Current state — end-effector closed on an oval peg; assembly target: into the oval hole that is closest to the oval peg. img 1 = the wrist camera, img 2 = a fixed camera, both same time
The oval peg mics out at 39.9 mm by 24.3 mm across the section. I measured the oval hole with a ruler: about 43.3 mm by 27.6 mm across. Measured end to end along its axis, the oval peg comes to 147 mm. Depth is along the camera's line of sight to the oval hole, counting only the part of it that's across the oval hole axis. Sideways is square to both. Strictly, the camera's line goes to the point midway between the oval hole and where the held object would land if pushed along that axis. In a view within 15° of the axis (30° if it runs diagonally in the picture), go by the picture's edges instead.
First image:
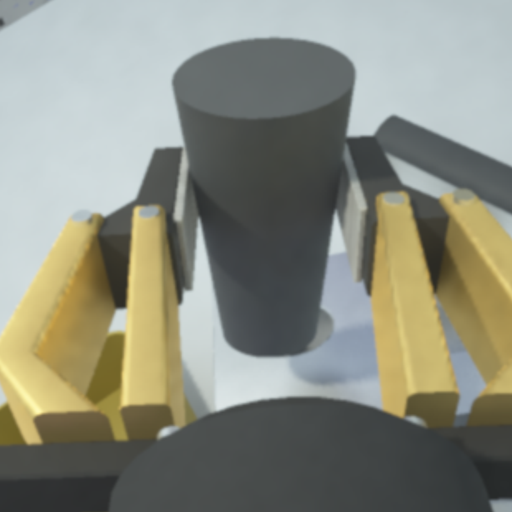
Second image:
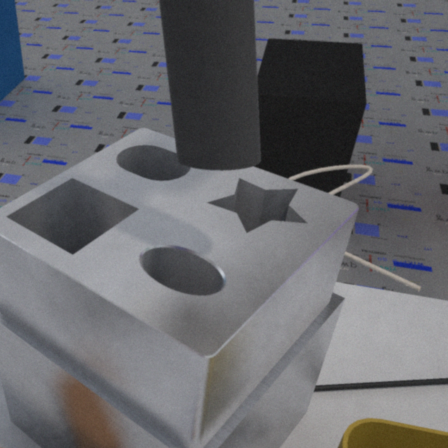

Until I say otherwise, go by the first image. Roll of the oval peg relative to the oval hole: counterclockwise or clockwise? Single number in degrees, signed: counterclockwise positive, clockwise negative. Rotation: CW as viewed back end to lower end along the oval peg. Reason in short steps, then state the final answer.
Across its lower end, its midline runs from (223, 331) to (316, 327)
Matched to the oval hole, that would run from (223, 333) to (316, 326)
So it's rolled about 2° clockwise
Answer: -2
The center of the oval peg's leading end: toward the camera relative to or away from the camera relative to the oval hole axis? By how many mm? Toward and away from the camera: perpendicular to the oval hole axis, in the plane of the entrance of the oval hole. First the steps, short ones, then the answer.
The first image: lower end at (269, 329), oval hole at (290, 328)
The second image: lower end at (217, 159), oval hole at (181, 268)
Let g be the gap along the axis, d the offset away from the first image's camera, and s the offset to the right in the first image
s ≈ -8.5 mm
In the first image it looks 3.8 mm out along the axis: 0.44 g + 0.9 d + 0.03 s = 3.8
In the second image it looks 48.4 mm out along the axis: 0.76 g - 0.64 d + 0.12 s = 48.4
Solving: g = 48.8 mm, d = -19.3 mm
Answer: 19.3 mm toward
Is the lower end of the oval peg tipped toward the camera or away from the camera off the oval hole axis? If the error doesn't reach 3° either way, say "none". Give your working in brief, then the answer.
Lower end at (269, 329)
50 mm back along its center line: (268, 276)
If it were straight, that would be at (234, 274)
The difference has a component of 17.4 px toward the camera
At about 2.4 px/mm, that's 17.4 / 2.4 = 7.2 mm
Its back end leans asin(7.2 / 50) = 8° that way, so its lower end points away from the camera
Answer: away
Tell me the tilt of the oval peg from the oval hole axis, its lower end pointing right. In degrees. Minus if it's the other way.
-11
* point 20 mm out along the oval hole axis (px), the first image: (281, 312)
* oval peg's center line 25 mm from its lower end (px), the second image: (212, 101)
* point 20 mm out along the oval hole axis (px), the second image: (183, 234)
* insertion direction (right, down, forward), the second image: [0.05, 0.76, 0.65]
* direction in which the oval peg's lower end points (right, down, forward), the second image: [0.18, 0.87, 0.46]
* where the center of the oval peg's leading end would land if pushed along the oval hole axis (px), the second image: (207, 247)
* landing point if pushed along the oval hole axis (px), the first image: (294, 369)
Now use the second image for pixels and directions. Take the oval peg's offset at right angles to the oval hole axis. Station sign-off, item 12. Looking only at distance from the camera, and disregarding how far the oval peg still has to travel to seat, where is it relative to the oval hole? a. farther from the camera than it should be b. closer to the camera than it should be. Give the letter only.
a
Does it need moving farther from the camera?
No.
